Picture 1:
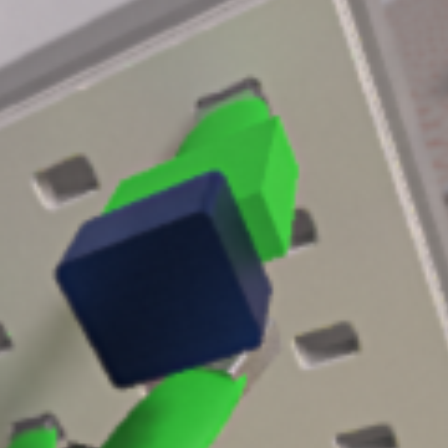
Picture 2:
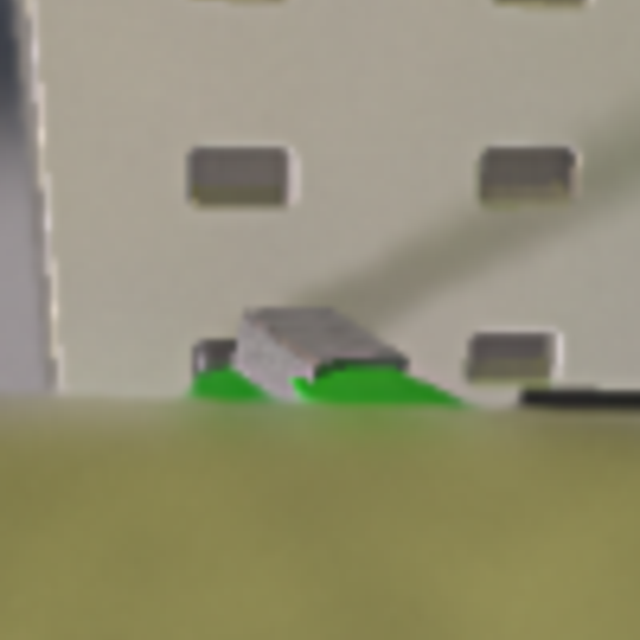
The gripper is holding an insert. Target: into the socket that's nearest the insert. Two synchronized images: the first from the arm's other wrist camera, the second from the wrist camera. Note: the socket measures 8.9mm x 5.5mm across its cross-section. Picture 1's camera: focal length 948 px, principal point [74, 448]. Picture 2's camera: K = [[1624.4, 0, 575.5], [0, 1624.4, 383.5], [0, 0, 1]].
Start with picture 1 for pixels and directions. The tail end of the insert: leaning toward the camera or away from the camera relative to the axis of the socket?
Away

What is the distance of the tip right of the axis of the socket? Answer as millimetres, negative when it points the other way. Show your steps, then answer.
Tip at [250, 330], socket at [281, 235]
Gap along the axis ≈ 29.0 mm
Pushed straight in, it lands at [270, 234]
Its miss has a component of 11.8 px left
Scale that way ≈ 6.99 px/mm
Offset = 11.8 / 6.99 = 1.7 mm
=> -1.7

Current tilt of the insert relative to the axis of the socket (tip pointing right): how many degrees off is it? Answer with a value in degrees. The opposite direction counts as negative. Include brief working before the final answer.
Tip at [250, 330]
20 mm back along its center line: [161, 437]
If it were straight, that would be at [232, 421]
The difference has a component of 69.1 px left
At about 9.3 px/mm, that's 69.1 / 9.3 = 7.4 mm
Its tail end leans asin(7.4 / 20) = 22° that way, so its tip points right
=> +22

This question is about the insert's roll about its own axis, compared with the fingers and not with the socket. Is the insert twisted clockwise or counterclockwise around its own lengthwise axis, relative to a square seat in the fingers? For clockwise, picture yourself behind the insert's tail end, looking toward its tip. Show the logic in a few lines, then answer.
Across its tip, its midline runs from [223, 326] to [278, 333]
Square in the fingers, that would run from [226, 333] to [276, 326]
So it's rolled about 15° clockwise
=> Clockwise
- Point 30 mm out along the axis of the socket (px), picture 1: [264, 336]
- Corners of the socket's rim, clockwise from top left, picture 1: [246, 229], [304, 207], [318, 241], [259, 262]
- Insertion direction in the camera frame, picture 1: [0.24, -0.58, 0.78]
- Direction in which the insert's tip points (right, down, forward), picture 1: [0.59, -0.66, 0.47]
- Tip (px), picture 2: [282, 336]
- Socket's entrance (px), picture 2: [241, 178]
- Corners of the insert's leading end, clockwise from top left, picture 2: [241, 309], [330, 305], [320, 361], [232, 367]
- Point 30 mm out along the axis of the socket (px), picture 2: [263, 333]
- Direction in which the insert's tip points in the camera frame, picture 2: [-0.65, -0.39, 0.66]
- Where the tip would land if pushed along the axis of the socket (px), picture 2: [258, 187]
